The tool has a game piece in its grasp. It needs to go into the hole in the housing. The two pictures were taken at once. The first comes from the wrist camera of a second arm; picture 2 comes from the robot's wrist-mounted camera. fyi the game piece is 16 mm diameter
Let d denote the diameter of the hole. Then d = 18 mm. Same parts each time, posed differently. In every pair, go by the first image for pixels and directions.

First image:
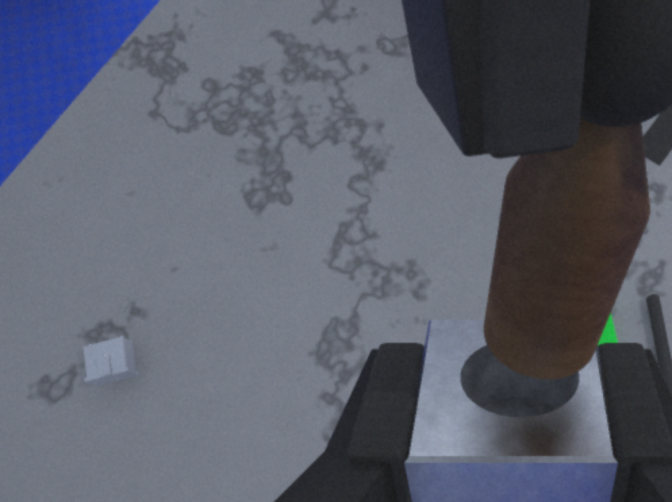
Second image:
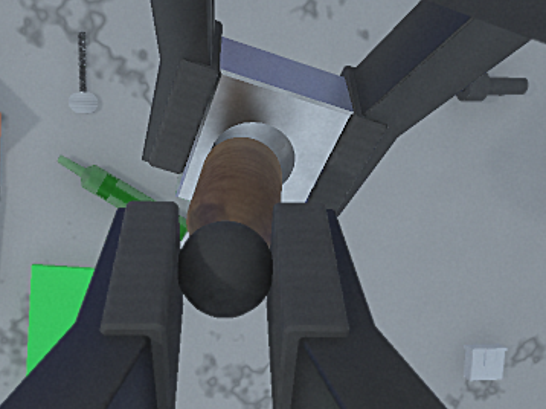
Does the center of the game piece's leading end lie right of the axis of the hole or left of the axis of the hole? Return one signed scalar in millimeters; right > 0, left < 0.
3
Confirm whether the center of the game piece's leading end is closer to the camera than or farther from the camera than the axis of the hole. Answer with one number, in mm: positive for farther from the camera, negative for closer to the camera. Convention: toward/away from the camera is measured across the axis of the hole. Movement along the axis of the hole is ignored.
-1
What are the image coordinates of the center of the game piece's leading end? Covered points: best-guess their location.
[539, 335]

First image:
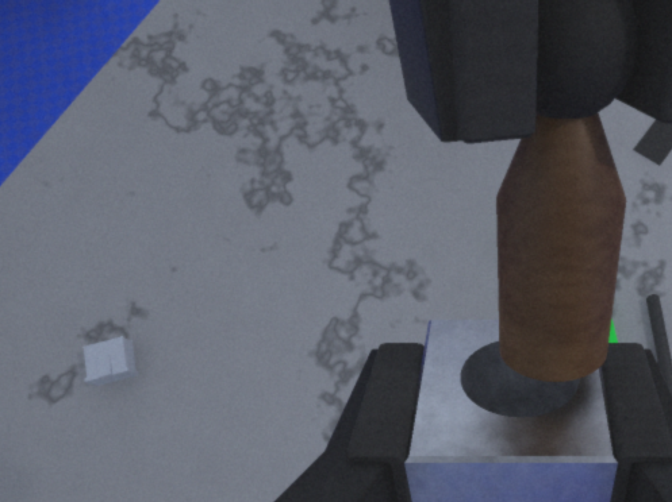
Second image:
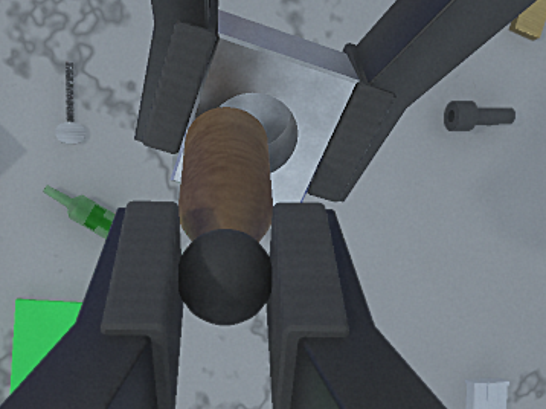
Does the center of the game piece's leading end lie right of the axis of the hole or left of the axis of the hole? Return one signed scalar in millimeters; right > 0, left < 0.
5
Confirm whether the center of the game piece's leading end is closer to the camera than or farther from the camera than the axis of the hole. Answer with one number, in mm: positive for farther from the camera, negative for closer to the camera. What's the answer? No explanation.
2
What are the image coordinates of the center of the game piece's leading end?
[552, 351]

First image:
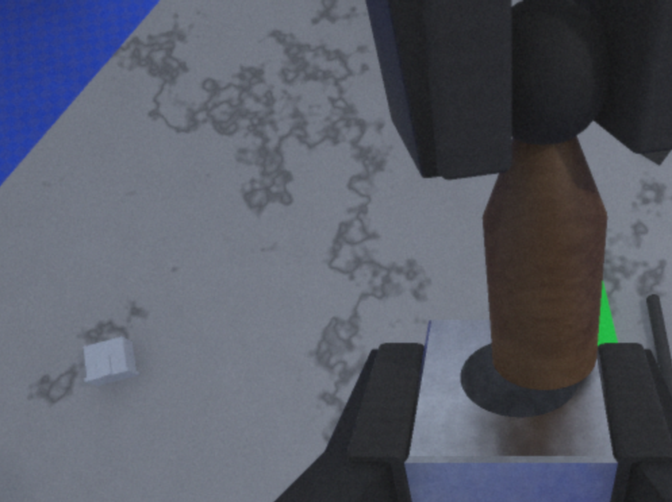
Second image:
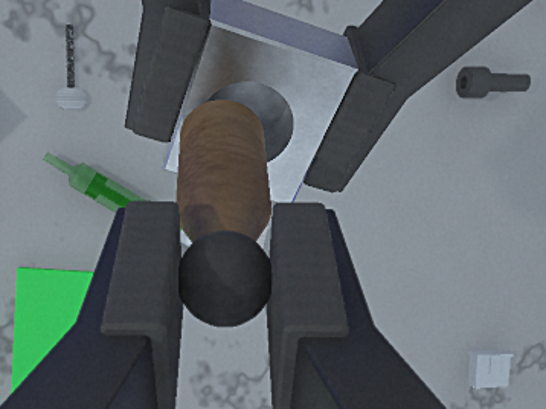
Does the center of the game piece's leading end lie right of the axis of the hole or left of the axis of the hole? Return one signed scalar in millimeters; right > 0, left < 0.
4
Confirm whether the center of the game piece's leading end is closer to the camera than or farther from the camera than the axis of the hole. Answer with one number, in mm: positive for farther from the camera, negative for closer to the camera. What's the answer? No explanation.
3
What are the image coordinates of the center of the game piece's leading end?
[544, 358]

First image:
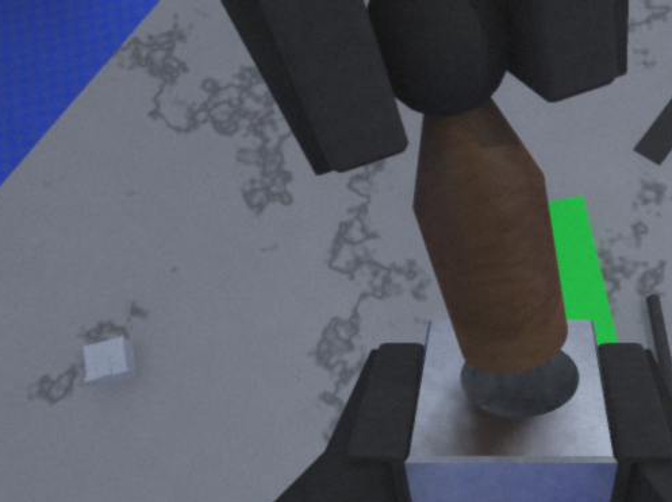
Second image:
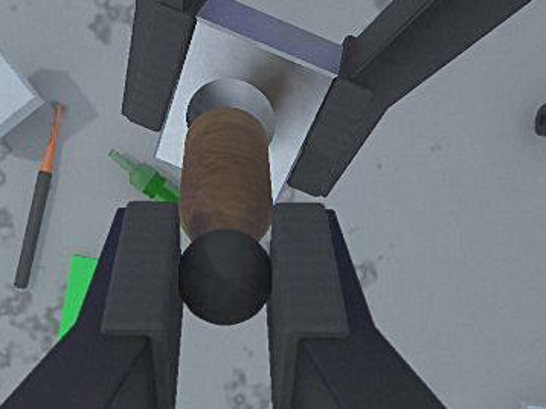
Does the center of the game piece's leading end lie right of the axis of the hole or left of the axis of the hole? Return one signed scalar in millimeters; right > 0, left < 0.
-1
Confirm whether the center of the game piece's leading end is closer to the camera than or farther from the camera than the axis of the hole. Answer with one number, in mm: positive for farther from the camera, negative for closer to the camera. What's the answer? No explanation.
2
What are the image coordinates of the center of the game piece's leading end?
[514, 338]

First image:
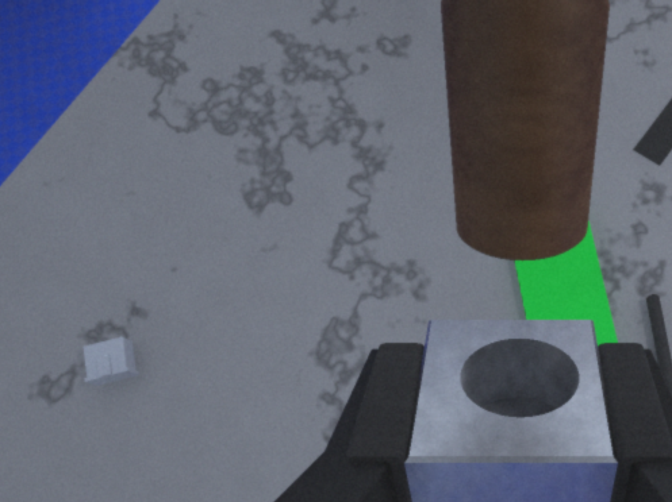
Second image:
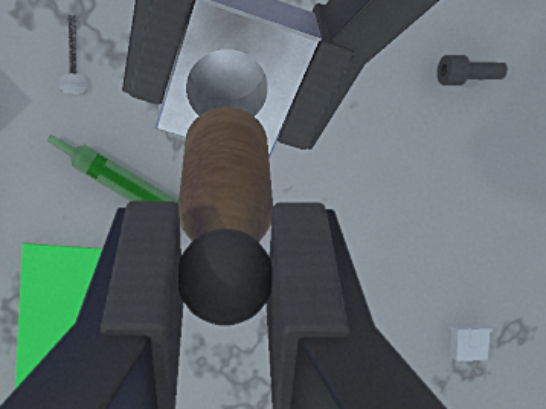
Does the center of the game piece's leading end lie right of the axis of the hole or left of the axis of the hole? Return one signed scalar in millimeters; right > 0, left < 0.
0
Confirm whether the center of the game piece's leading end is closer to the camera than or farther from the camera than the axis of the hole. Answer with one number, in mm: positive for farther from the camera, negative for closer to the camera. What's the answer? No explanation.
0
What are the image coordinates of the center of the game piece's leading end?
[521, 229]
